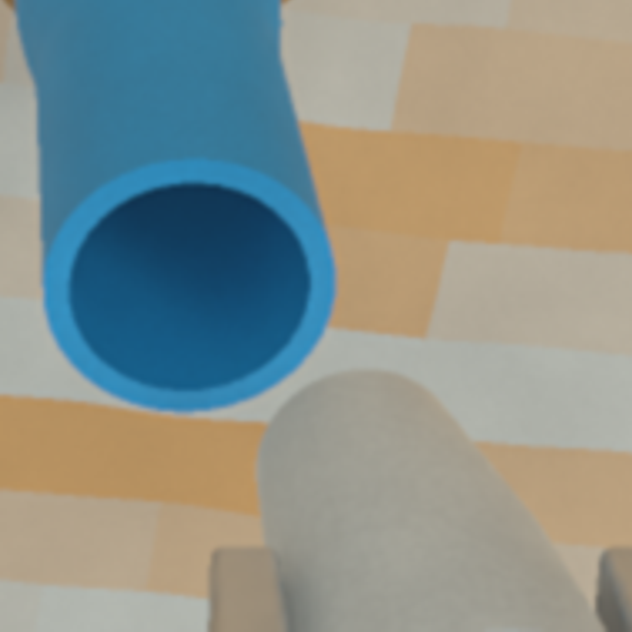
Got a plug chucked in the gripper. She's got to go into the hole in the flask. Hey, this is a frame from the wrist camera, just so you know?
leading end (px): (357, 462)
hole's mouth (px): (189, 288)
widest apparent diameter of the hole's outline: 242 px
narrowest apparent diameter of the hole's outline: 206 px
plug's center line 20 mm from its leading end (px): (419, 609)
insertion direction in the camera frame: [-0.02, -0.36, 0.93]
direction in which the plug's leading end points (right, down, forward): [-0.08, -0.25, 0.96]
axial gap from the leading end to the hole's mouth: 22.7 mm
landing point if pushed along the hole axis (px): (319, 305)
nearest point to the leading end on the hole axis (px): (212, 444)

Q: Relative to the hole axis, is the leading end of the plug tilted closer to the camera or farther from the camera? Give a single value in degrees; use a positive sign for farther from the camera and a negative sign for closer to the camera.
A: 5

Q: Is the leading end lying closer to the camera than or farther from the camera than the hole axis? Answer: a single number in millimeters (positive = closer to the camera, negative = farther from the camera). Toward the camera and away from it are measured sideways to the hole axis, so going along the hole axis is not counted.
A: -4.1
